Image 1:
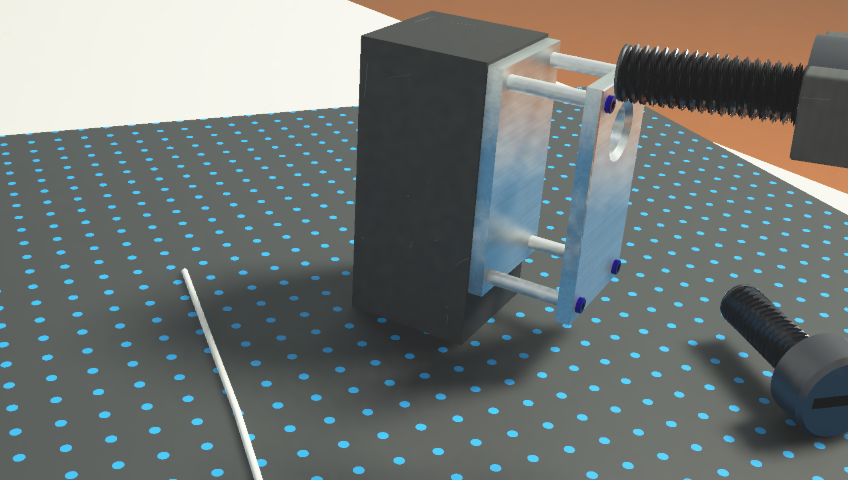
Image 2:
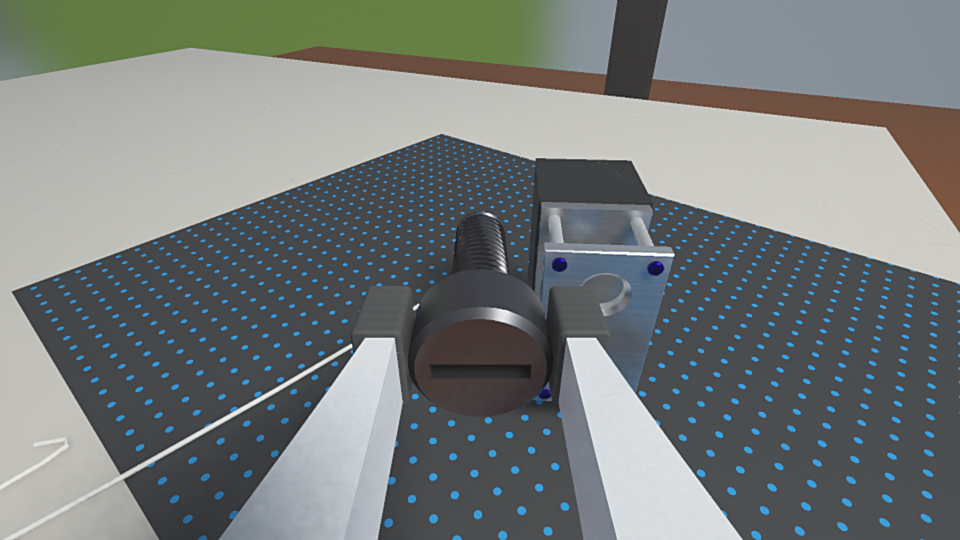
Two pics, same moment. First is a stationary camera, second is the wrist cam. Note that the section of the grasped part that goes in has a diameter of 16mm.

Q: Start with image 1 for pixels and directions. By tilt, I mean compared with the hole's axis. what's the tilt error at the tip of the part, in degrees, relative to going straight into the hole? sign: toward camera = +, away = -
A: +3°

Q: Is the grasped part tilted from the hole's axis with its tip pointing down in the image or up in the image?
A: Down

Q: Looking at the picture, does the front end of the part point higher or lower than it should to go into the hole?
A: lower

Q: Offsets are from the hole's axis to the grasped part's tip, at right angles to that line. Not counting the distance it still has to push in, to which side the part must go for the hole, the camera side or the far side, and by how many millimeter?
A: To the far side, 52.9 mm.
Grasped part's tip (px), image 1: (621, 72)
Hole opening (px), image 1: (621, 130)
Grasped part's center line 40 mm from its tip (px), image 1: (777, 92)
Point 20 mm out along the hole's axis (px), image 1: (682, 144)
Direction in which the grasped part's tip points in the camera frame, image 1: [-0.90, -0.19, 0.39]
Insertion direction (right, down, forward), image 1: [-0.86, -0.27, 0.43]
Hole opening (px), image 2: (603, 295)
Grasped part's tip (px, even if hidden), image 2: (480, 233)
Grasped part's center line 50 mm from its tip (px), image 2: (480, 333)
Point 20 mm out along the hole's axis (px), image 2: (612, 331)
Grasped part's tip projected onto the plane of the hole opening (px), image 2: (483, 215)
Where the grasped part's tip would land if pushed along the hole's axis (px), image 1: (581, 63)

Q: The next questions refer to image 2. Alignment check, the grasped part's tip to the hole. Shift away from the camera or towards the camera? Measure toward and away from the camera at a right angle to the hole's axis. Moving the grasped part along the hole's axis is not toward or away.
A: Away

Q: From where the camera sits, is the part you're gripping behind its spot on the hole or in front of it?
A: In front
